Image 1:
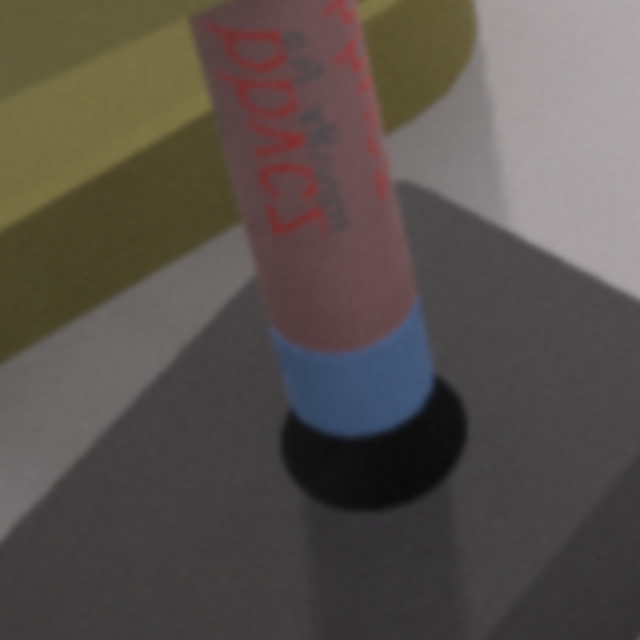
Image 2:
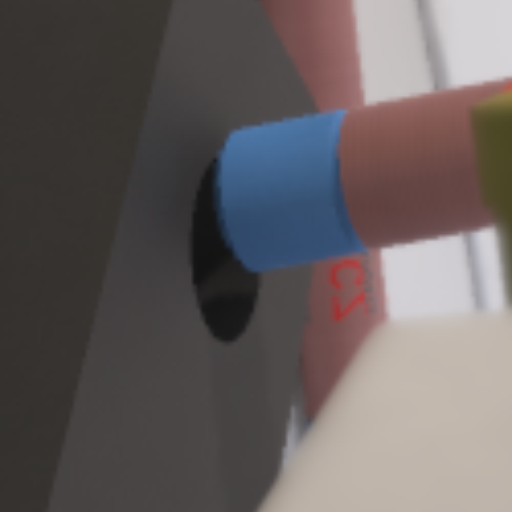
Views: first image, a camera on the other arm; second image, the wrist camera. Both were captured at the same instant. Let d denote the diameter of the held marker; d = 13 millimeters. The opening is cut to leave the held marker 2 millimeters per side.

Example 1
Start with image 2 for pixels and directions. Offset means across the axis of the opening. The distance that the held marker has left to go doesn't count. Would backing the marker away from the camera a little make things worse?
No

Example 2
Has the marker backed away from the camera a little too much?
No

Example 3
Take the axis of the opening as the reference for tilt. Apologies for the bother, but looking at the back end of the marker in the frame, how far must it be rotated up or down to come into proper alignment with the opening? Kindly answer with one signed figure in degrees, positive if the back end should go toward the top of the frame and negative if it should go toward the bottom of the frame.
-6°
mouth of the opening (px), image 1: x=374, y=434
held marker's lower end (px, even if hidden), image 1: x=362, y=387
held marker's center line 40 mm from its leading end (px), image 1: x=283, y=57
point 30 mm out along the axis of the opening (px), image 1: x=315, y=224
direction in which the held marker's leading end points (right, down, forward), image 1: [0.00, 0.62, 0.79]
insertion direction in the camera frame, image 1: [-0.01, 0.54, 0.84]
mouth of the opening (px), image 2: x=228, y=247
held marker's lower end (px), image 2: x=238, y=202
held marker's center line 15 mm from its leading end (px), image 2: x=398, y=171
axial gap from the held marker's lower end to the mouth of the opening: 2 mm
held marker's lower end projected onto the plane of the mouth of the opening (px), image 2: x=221, y=203
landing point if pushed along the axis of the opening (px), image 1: x=365, y=398
